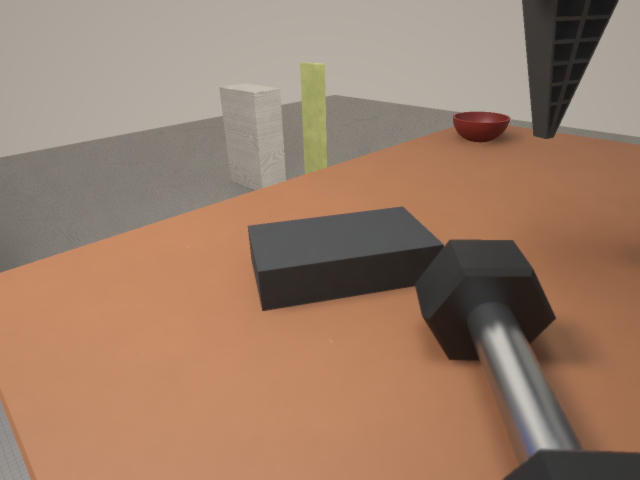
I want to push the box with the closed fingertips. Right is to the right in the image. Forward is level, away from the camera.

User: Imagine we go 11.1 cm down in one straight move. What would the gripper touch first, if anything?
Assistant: The table
